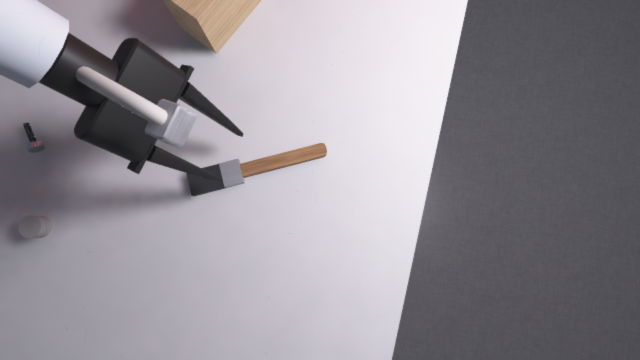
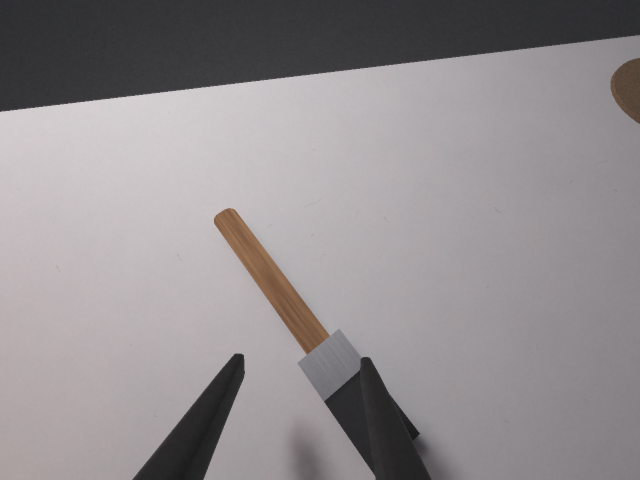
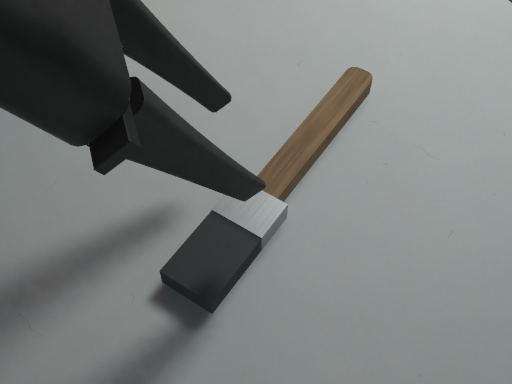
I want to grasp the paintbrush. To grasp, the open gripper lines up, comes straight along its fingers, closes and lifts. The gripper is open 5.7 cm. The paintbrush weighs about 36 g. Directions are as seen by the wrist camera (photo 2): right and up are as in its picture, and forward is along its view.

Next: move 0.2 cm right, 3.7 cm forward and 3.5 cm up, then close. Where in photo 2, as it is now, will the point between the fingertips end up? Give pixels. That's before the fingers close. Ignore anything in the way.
[309, 284]

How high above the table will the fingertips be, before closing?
2.6 cm

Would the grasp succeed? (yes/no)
no

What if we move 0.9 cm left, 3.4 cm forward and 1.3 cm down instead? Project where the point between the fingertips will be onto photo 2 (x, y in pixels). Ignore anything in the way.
[291, 363]

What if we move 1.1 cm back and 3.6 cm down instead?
[300, 457]
